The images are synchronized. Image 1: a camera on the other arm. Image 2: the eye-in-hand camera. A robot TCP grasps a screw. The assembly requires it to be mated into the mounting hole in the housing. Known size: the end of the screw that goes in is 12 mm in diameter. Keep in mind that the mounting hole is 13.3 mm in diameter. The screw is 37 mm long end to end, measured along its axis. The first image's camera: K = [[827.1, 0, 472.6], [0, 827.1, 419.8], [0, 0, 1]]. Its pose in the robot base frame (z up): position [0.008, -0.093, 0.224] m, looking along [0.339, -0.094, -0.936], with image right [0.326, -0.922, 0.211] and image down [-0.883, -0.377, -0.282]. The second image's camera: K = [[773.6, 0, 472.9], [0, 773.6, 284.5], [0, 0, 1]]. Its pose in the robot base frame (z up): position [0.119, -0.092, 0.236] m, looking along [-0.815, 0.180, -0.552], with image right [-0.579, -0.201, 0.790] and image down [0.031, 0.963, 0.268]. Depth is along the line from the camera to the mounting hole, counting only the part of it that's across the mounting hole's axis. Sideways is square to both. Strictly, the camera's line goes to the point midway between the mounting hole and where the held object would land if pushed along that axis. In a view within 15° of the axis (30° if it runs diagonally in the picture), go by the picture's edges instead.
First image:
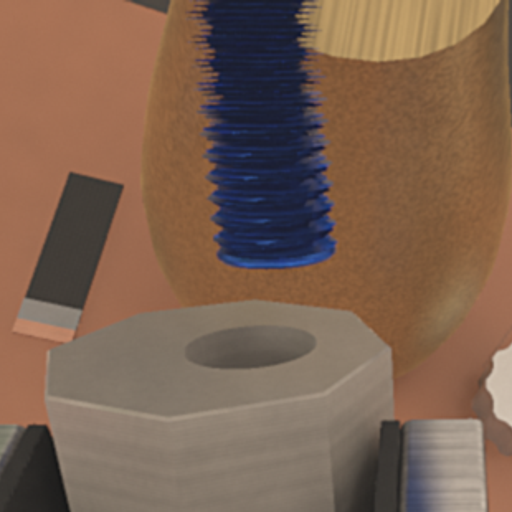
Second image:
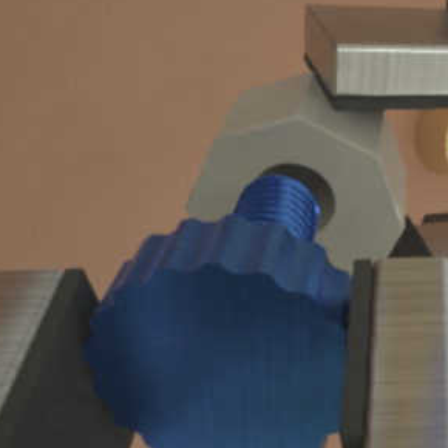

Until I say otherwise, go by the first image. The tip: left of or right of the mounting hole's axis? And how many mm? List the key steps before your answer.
Tip at (277, 255), mounting hole at (251, 345)
Gap along the axis ≈ 9.1 mm
Pushed straight in, it lands at (286, 343)
Its miss has a component of 35.2 px right
Scale that way ≈ 9.99 px/mm
Offset = 35.2 / 9.99 = 3.5 mm
=> 3.5 mm right
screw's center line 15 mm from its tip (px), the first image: (261, 92)
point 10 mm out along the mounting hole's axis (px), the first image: (239, 248)
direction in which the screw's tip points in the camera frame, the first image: [0.00, 0.91, 0.42]
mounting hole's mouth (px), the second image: (293, 201)
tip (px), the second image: (279, 209)
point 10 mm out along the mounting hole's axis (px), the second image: (283, 233)
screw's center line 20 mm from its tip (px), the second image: (254, 286)
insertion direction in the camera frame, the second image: [-0.05, -0.56, 0.83]
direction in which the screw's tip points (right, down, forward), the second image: [-0.05, -0.56, 0.83]
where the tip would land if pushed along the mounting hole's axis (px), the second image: (288, 181)
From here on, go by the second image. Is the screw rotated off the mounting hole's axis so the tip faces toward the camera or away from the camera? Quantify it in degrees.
0 degrees
